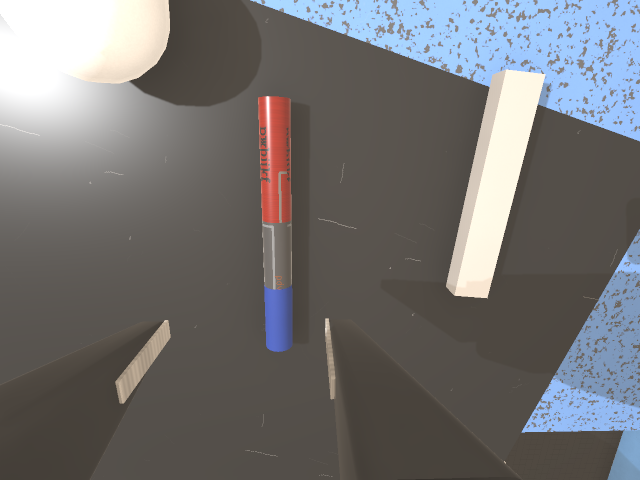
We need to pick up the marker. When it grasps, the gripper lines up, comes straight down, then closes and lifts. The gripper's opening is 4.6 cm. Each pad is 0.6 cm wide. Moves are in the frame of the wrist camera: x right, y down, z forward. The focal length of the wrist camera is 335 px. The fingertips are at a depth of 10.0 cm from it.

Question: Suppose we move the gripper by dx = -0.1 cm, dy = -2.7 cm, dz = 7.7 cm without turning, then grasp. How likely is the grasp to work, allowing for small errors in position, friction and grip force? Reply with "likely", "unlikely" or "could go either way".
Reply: unlikely

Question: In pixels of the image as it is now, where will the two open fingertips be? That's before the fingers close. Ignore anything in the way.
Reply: [233, 237] and [321, 237]

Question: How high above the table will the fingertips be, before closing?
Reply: 1.8 cm
